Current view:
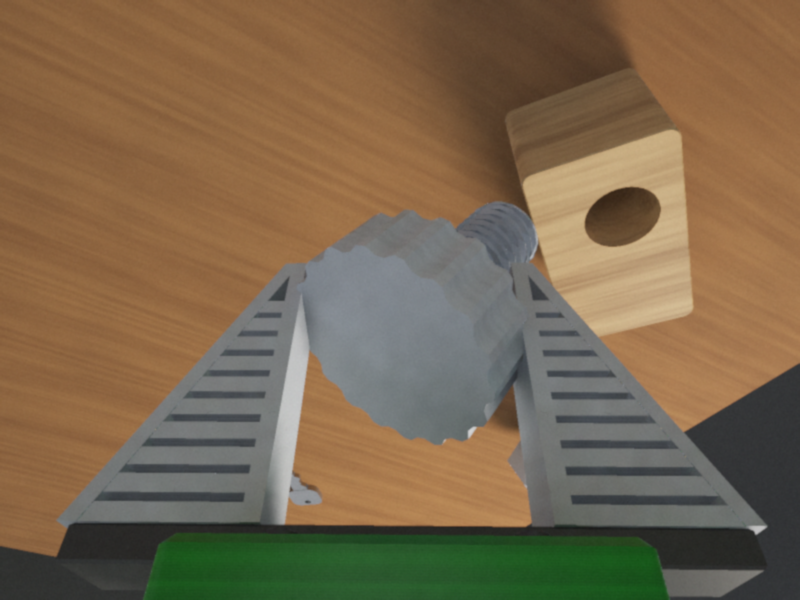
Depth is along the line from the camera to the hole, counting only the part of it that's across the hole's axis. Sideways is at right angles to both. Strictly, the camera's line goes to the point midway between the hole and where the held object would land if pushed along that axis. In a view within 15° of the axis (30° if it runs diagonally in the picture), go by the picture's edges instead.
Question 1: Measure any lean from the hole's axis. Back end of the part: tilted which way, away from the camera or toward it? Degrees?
Toward the camera, 21°
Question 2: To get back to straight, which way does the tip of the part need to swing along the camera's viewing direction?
Toward the camera
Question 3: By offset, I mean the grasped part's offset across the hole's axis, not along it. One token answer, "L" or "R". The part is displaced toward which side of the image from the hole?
L
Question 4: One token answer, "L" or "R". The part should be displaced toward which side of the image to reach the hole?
R
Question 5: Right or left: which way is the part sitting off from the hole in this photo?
left
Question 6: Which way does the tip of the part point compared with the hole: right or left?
Right
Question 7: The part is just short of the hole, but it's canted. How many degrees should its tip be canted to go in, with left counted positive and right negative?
+26°
